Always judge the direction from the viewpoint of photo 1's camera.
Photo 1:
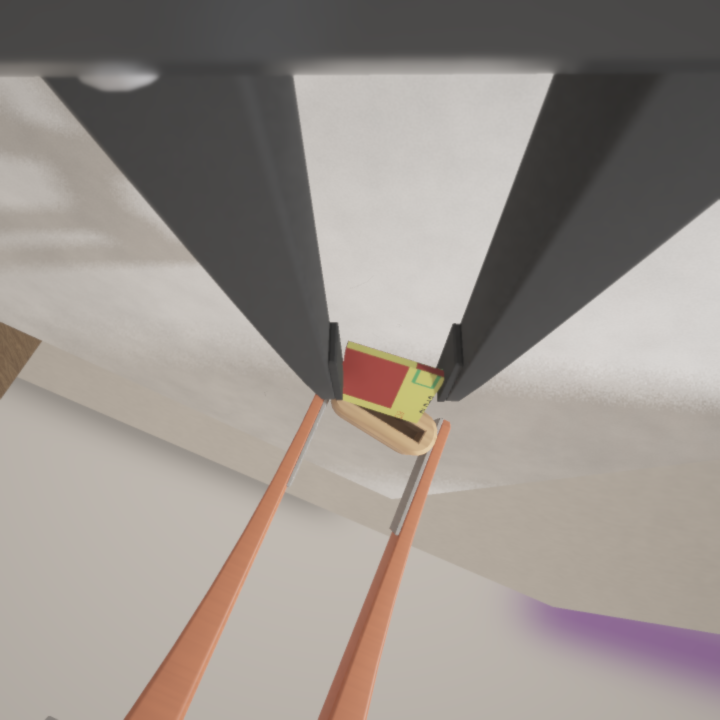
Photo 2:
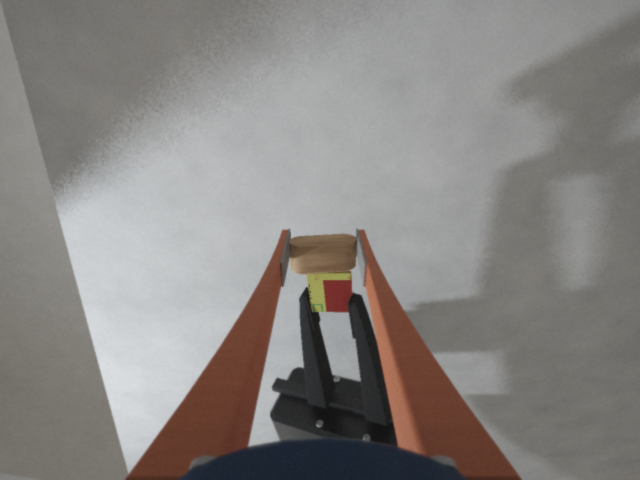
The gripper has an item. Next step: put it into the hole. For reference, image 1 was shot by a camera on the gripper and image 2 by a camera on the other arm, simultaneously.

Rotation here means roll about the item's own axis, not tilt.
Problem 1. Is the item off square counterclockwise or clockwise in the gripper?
clockwise

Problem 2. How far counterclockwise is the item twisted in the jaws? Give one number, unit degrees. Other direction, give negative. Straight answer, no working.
-15

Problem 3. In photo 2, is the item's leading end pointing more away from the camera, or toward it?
toward
